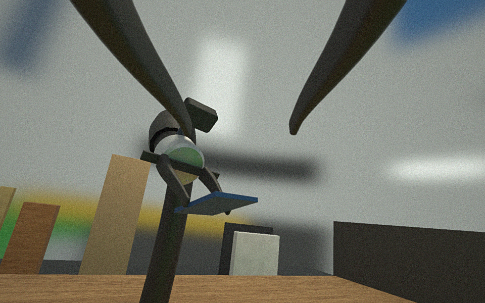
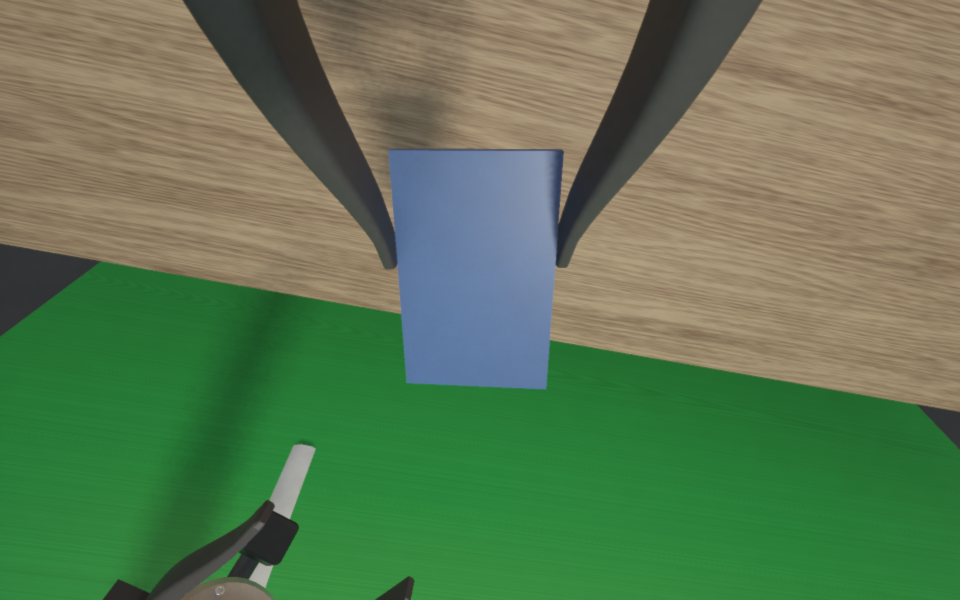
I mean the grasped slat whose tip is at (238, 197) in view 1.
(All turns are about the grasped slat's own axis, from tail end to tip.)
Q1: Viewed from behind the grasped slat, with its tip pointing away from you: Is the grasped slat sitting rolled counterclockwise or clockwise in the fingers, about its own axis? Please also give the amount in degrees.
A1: 5° clockwise
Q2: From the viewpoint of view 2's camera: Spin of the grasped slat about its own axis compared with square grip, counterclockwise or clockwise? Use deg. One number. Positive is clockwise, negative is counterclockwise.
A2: 5
